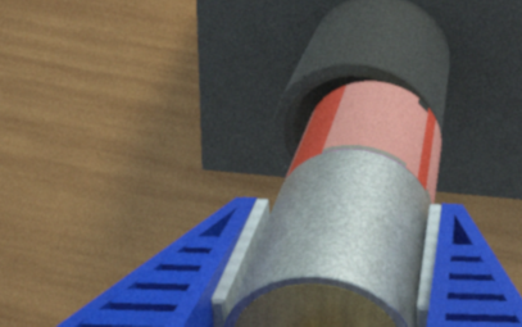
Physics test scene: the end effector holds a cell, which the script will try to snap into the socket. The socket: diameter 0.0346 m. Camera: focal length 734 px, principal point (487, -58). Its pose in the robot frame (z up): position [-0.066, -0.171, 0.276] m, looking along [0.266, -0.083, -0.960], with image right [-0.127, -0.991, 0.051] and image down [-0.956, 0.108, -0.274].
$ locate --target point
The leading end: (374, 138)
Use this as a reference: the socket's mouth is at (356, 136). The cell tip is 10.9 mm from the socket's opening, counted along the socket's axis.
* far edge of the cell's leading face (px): (359, 190)
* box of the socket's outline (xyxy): [291, 79, 421, 190]
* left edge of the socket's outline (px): (292, 120)
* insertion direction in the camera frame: [0.01, -0.34, 0.94]
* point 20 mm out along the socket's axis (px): (341, 186)
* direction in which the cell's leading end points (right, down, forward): [0.01, -0.35, 0.94]
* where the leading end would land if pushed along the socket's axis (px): (381, 113)

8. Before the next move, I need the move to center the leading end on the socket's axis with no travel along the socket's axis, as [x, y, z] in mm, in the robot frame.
[-4.8, 7.4, -4.6]

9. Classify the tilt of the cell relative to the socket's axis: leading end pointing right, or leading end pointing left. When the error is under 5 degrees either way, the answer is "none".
none

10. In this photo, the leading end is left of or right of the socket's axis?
right

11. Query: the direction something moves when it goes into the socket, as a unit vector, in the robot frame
[0.57, -0.13, -0.81]

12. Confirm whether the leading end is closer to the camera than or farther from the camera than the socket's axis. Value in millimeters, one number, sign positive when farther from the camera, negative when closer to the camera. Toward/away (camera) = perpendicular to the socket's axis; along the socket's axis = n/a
-9

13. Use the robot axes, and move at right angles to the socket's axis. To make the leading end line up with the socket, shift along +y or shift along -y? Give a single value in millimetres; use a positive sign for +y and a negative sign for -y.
7
